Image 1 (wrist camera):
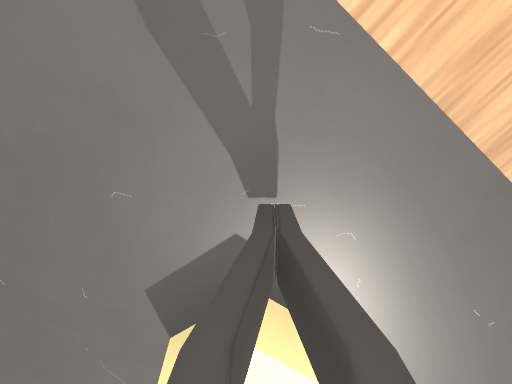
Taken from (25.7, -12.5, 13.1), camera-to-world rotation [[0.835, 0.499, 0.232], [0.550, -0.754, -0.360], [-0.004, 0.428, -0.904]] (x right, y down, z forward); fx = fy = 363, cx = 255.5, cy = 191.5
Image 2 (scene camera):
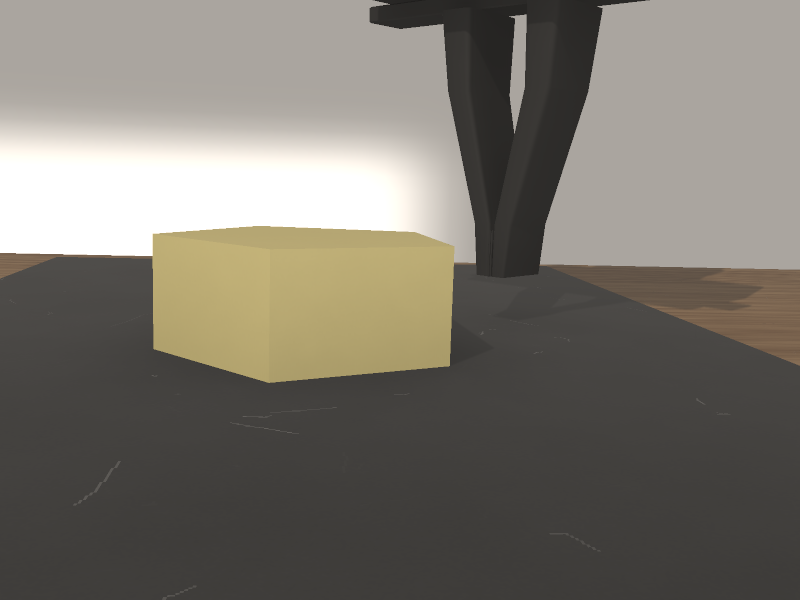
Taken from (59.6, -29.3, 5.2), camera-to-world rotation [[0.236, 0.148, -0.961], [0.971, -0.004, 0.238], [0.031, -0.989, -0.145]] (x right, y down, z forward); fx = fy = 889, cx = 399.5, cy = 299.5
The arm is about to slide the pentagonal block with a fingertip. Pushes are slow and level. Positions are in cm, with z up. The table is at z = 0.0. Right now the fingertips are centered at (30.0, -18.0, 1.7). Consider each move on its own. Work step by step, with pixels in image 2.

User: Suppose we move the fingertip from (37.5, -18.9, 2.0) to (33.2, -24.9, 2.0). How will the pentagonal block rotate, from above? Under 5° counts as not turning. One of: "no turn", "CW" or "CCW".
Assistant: Center of mass: (310, 292)
Path: (573, 296) to (331, 276)
Looking along the push, its line passes 1.3 cm right of the center of mass.
Pushing on the right turns it counterclockwise.
Answer: CCW

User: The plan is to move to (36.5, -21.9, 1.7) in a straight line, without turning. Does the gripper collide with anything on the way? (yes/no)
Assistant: Path of the gripper's tip: (507, 274) to (456, 302)
Height above the table: 1.7 cm to 1.7 cm
After 5.3 cm, a finger hits the pentagonal block at (434, 239).
Answer: yes
